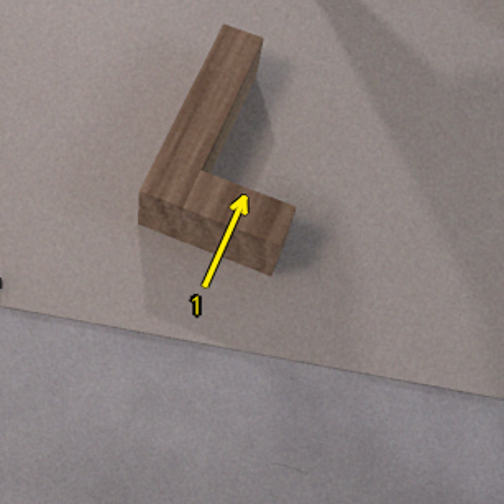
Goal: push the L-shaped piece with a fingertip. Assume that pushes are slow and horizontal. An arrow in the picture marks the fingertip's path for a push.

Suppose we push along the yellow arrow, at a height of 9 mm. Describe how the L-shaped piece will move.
It slides, and turns counterclockwise by about 25° (seen from above).
